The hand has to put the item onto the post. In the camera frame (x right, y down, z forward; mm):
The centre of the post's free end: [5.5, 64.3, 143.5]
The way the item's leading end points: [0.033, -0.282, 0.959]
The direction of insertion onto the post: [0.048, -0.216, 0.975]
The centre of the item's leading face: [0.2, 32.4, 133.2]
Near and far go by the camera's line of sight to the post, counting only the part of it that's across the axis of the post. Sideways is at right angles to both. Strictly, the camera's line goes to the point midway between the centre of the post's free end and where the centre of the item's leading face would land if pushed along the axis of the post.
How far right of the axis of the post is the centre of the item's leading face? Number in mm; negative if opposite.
-6.6
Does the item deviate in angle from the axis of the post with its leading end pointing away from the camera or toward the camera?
Toward
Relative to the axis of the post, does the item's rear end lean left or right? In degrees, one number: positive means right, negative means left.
+1
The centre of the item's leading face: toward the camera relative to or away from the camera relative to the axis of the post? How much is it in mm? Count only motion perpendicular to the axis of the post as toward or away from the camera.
Toward, 33.1 mm
